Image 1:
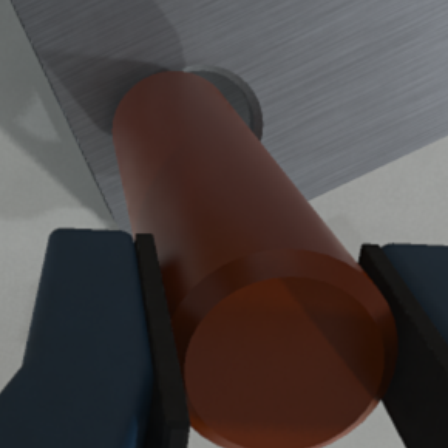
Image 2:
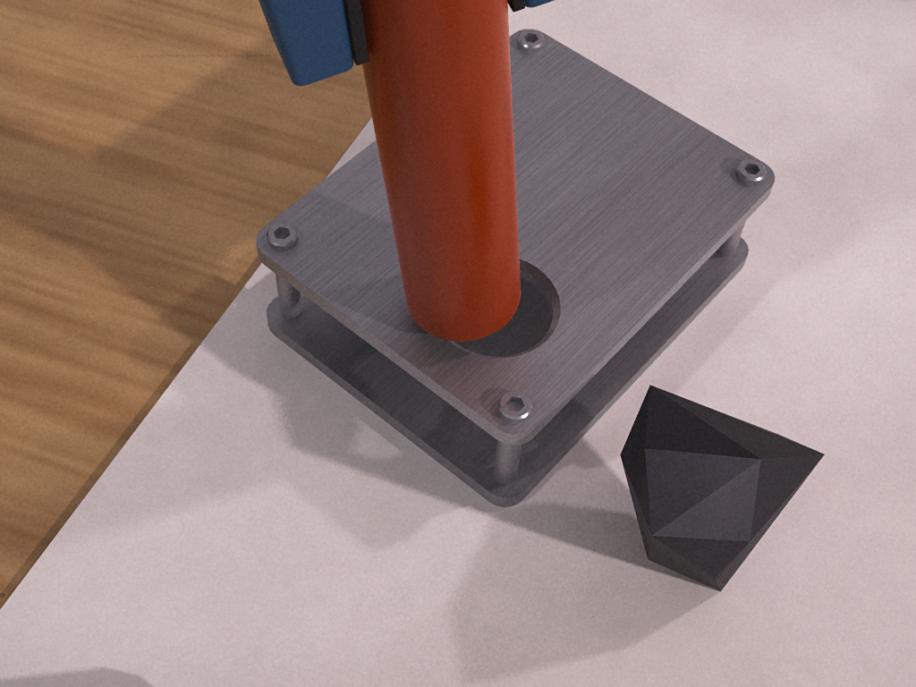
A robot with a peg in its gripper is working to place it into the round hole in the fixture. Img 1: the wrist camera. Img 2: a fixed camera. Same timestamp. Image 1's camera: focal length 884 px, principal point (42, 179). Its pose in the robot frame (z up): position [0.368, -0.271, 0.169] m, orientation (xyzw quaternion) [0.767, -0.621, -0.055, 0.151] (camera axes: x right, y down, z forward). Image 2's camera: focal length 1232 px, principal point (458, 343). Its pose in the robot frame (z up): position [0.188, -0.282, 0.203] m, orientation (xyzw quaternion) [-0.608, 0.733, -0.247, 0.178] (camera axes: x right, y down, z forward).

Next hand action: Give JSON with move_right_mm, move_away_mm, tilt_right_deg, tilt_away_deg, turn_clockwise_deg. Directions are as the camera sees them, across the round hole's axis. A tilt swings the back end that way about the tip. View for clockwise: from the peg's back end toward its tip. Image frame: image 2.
{"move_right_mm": 6.5, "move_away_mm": 1.6, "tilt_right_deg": 6, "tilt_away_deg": 4, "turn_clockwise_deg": 0}
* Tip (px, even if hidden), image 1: (170, 127)
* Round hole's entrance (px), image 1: (198, 131)
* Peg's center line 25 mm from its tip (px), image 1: (188, 164)
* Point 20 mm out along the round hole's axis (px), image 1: (227, 158)
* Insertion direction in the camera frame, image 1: [-0.10, -0.30, 0.95]
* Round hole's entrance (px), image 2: (495, 304)
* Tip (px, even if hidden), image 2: (463, 298)
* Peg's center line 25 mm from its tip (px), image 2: (455, 222)
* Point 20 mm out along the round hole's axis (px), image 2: (502, 242)
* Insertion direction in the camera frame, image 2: [-0.04, 0.58, 0.82]
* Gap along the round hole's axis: 3.3 mm
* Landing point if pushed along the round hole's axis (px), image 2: (463, 307)
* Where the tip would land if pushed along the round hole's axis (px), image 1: (166, 123)
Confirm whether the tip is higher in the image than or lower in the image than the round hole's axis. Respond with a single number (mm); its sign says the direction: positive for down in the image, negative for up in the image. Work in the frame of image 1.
-1.8
